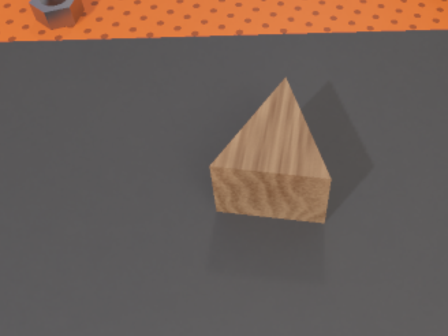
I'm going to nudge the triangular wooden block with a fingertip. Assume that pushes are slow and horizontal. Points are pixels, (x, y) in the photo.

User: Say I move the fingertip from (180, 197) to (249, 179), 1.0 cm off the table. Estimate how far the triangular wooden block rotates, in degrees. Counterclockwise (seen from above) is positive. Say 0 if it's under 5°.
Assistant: 28
